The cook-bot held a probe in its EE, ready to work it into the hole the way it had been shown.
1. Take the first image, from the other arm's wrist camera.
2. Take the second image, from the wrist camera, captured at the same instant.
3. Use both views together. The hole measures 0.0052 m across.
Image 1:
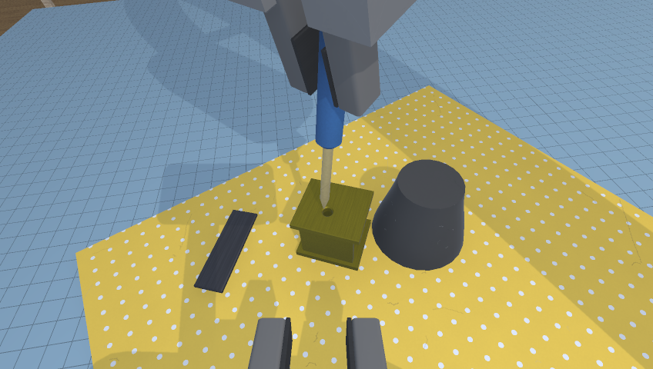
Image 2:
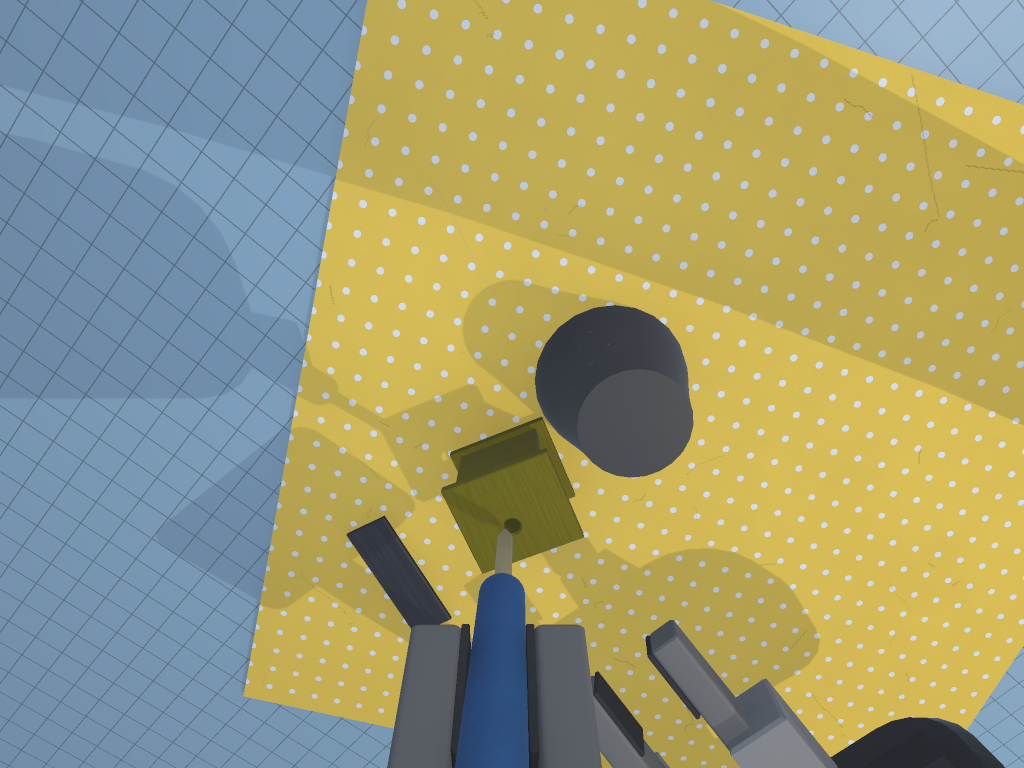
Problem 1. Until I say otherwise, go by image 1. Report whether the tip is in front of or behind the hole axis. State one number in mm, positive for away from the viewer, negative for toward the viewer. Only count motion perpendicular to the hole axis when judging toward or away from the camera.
1.2
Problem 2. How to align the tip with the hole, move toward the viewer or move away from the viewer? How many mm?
1.2 mm toward
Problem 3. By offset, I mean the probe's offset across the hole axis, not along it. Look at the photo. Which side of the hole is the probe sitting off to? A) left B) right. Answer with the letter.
A
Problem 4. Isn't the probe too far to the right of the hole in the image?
No
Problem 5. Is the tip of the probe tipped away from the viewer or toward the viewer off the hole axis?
Toward
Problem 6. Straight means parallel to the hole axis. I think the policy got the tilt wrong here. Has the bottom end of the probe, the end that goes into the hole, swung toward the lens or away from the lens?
toward
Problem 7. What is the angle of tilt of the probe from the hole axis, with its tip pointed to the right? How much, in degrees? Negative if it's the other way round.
-6.4
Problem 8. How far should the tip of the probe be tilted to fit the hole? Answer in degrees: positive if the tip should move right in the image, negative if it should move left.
+6.4°
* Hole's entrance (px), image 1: (327, 211)
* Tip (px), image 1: (323, 208)
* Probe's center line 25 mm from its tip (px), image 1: (326, 169)
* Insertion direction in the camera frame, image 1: [0.05, 0.65, 0.76]
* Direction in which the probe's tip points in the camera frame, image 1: [-0.05, 0.75, 0.66]
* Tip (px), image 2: (505, 529)
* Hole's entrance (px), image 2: (512, 526)
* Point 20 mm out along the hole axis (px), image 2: (512, 564)
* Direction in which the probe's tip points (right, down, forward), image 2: [0.01, -0.13, 0.99]
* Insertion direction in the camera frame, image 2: [0.00, -0.30, 0.95]
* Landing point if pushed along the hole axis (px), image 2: (505, 527)
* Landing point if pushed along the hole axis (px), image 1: (324, 209)
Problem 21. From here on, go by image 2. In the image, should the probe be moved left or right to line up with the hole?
Right
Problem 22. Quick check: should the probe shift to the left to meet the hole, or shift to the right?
It should shift to the right.
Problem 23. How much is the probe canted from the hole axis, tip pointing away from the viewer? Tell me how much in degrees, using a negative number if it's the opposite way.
9.8
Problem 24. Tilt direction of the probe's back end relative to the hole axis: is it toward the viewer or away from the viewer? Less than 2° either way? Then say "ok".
Toward
